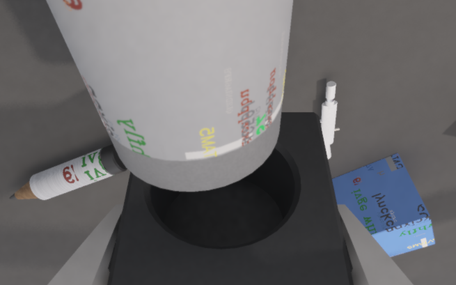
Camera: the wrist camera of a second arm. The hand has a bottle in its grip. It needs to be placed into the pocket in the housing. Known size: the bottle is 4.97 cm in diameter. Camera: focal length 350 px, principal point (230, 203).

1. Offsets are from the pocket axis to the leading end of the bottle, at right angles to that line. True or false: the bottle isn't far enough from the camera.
True
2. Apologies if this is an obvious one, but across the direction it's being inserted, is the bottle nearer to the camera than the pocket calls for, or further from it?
nearer
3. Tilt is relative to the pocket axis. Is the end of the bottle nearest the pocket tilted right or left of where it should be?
right
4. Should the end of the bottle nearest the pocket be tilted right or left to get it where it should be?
left
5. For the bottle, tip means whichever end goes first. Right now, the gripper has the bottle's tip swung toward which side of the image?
Right
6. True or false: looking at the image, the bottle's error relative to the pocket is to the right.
False
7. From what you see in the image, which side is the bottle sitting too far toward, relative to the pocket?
The left
